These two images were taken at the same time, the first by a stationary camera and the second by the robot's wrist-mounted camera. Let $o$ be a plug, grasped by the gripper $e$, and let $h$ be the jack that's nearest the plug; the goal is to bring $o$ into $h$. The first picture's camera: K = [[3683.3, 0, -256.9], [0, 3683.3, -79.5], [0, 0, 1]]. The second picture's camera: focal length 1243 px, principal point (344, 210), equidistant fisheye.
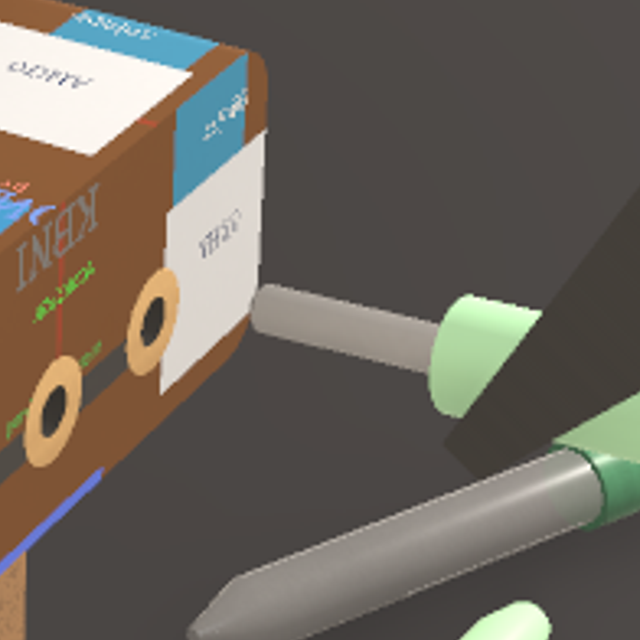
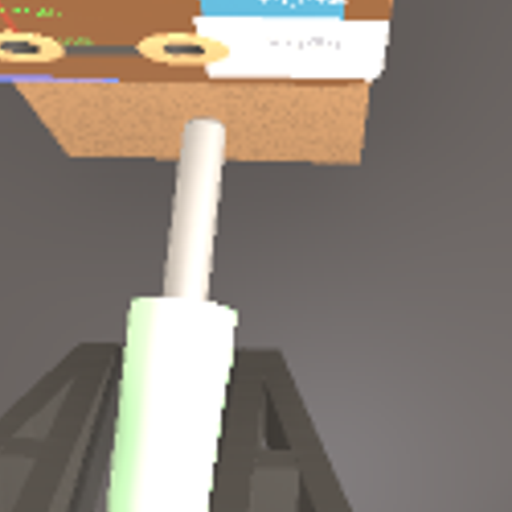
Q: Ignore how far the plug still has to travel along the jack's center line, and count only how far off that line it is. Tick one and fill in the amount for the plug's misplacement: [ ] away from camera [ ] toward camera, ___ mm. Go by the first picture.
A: Away from camera, 1.0 mm

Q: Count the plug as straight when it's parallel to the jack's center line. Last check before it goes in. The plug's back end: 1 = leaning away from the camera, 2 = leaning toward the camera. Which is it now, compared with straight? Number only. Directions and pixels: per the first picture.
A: 2

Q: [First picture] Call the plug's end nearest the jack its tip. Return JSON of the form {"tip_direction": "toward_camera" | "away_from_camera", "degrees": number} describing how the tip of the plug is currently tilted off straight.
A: {"tip_direction": "away_from_camera", "degrees": 5.8}

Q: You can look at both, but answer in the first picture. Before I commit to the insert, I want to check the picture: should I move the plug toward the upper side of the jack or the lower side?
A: Move it toward the lower side in the picture.

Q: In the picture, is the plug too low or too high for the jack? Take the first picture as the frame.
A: It's too high in the picture.

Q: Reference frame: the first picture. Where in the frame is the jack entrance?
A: (152, 321)

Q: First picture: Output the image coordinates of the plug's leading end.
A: (257, 306)

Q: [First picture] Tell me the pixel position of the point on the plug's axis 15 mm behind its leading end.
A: (423, 346)

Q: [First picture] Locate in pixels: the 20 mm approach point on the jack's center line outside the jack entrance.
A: (375, 390)

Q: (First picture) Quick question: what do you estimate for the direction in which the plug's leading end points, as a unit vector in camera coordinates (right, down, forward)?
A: [-0.79, -0.15, 0.59]

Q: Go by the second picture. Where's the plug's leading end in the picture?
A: (205, 122)

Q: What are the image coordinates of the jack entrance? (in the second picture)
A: (183, 49)

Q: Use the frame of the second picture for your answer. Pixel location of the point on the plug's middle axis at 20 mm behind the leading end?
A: (180, 331)

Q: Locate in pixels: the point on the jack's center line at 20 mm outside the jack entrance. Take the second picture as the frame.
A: (172, 252)

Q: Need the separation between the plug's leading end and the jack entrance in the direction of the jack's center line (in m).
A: 0.0080

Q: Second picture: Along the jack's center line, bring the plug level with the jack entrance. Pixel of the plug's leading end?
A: (210, 41)

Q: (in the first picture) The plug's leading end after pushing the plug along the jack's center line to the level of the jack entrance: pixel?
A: (170, 280)

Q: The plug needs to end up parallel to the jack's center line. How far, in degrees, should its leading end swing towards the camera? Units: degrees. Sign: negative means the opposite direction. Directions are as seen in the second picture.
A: +5.0
